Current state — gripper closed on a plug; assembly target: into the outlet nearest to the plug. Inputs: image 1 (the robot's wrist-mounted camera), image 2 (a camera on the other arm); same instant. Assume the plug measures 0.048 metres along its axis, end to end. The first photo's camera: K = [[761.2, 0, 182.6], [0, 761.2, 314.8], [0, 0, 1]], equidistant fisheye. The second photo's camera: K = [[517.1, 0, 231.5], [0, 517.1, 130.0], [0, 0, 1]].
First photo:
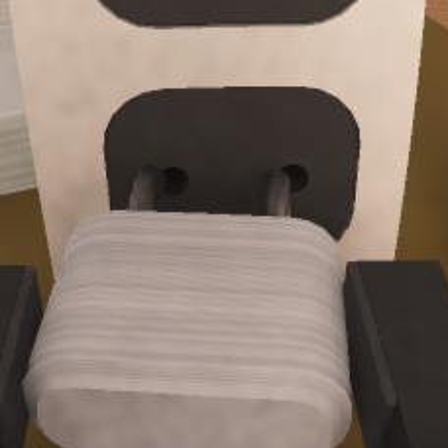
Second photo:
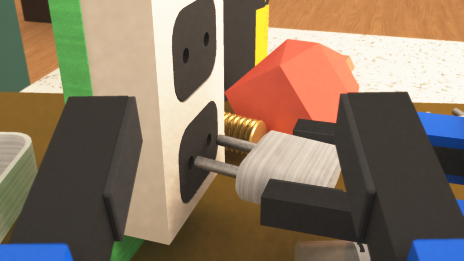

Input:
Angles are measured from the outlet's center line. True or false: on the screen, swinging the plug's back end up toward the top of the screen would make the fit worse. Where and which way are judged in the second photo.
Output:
False
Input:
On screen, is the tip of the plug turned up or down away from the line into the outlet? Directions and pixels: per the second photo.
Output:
up
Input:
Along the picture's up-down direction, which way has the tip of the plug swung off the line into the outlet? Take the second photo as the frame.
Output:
Upward
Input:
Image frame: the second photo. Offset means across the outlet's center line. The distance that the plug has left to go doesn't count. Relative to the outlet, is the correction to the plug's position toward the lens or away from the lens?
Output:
Away from the lens
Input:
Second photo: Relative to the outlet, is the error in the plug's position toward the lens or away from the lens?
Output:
Toward the lens
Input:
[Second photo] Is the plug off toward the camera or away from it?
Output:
toward
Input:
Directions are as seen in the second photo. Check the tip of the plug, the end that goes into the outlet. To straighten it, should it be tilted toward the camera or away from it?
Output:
Toward the camera
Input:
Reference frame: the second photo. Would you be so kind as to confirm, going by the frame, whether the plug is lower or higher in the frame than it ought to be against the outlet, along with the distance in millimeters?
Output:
Higher, 0.8 mm
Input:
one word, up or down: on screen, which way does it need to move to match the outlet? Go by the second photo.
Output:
down
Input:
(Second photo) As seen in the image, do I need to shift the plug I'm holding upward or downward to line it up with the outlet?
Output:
downward
